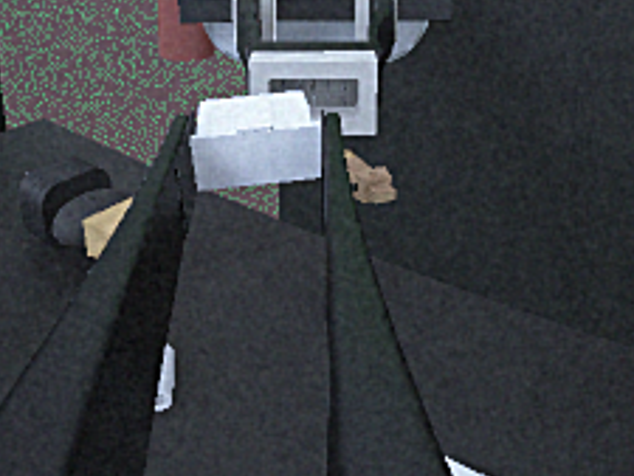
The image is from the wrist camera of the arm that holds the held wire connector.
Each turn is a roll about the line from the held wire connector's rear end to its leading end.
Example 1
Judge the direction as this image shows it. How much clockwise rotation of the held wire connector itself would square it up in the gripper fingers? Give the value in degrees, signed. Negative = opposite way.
+3
